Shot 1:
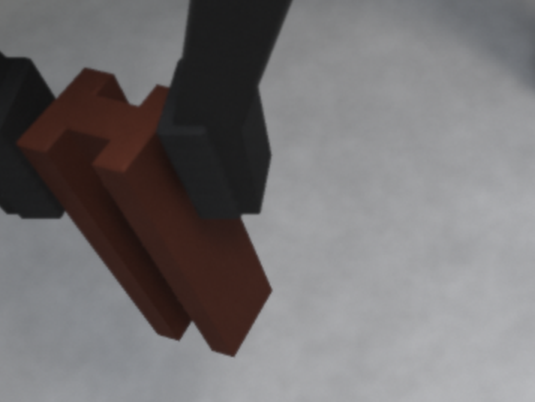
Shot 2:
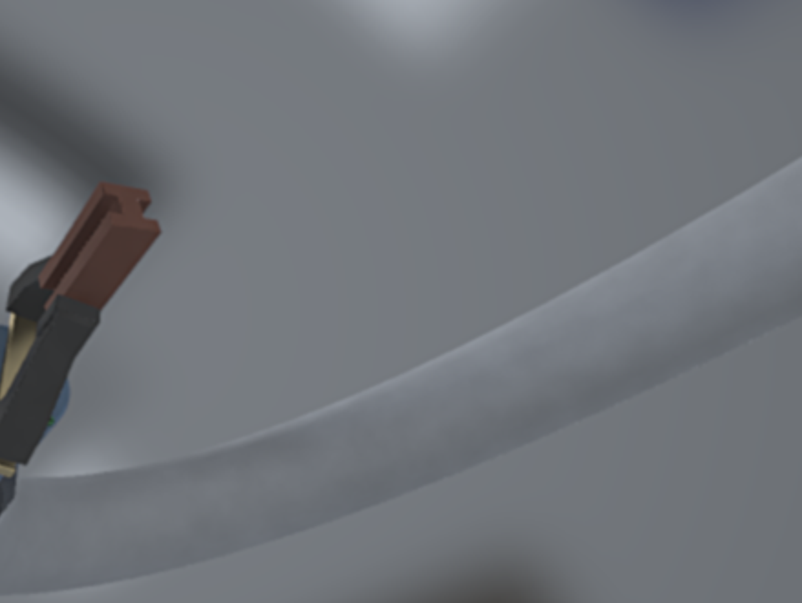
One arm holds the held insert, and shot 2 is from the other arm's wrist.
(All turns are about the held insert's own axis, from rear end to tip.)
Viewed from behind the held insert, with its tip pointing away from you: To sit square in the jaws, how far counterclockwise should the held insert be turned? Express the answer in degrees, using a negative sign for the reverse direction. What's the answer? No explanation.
18
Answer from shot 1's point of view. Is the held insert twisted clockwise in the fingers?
Yes
